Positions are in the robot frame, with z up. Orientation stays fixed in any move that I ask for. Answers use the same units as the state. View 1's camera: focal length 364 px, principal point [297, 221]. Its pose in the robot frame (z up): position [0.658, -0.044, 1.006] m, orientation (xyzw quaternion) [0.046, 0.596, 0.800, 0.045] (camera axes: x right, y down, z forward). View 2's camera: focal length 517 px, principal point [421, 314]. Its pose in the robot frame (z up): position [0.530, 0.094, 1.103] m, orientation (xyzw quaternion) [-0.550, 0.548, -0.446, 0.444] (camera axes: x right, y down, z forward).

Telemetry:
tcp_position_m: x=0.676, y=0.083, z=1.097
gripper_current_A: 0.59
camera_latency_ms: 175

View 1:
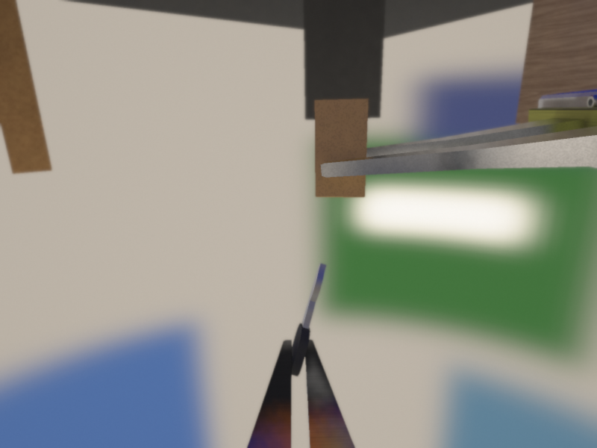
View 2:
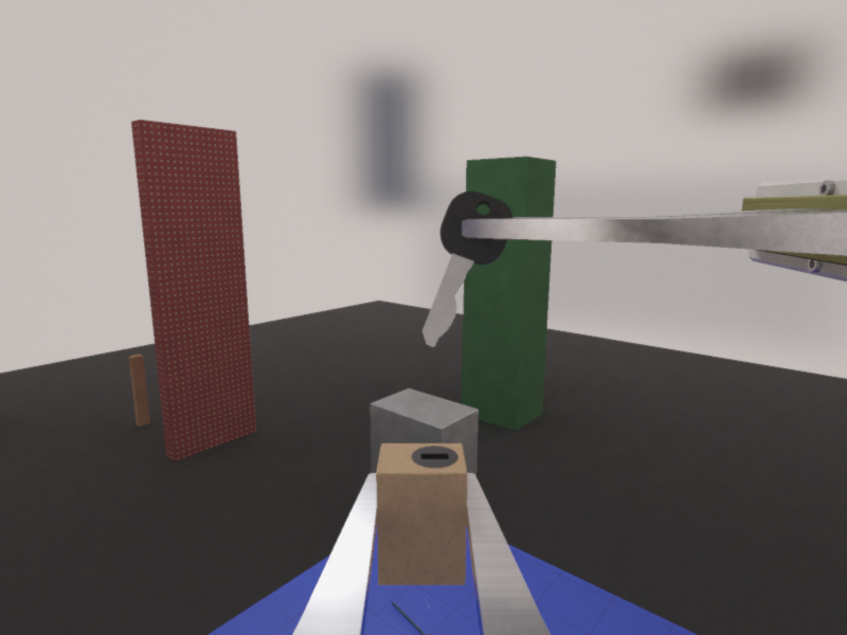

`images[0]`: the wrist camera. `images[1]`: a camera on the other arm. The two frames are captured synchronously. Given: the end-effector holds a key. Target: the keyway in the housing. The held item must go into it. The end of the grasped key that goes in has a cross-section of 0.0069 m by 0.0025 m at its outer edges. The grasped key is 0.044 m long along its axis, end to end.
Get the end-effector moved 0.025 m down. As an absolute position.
x=0.676, y=0.083, z=1.072
